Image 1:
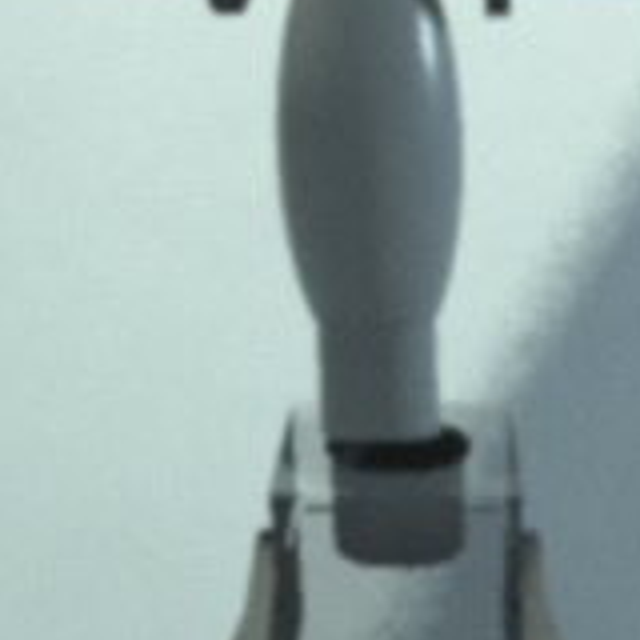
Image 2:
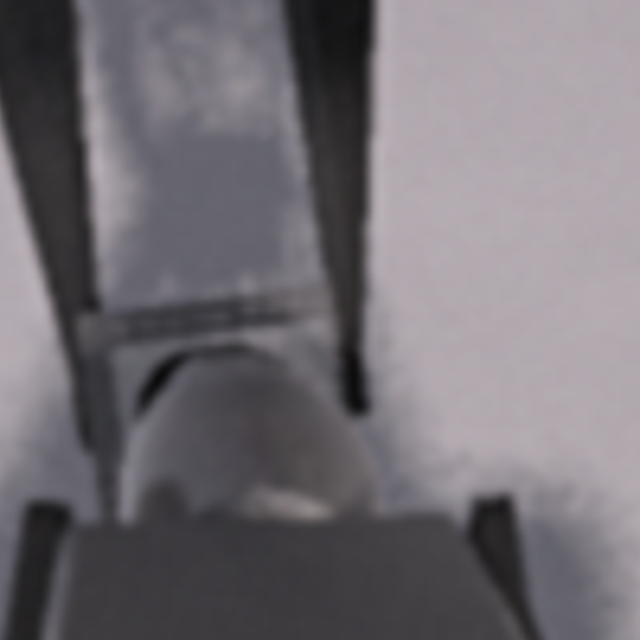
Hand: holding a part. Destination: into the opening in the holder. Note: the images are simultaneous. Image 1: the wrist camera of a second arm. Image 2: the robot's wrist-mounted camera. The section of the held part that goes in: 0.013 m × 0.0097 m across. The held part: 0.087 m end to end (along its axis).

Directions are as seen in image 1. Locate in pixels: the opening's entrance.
[397, 445]

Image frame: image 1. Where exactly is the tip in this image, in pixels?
[380, 433]

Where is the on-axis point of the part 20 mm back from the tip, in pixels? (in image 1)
[373, 248]

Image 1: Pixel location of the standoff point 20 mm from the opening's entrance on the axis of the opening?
[396, 271]

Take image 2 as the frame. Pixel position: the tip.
[233, 398]

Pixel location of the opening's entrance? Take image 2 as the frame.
[217, 409]

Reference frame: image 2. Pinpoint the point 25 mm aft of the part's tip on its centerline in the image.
[245, 469]

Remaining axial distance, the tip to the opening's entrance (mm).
1.7 mm

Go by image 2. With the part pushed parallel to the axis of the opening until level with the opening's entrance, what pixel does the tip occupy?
[234, 399]

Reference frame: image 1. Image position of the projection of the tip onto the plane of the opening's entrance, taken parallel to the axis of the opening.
[381, 448]

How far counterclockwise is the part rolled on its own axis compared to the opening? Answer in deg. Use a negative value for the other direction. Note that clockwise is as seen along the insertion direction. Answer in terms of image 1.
-7

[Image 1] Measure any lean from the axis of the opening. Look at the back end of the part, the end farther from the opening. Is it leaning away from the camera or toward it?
Away

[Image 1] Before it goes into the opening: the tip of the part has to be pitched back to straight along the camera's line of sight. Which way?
Away from the lens

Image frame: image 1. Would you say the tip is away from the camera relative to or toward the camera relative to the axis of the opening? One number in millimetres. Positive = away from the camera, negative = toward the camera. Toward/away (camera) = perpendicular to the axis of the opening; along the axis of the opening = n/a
-0.6

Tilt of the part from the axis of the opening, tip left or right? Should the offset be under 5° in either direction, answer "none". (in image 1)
none

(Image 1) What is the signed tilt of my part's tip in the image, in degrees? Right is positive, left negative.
2°
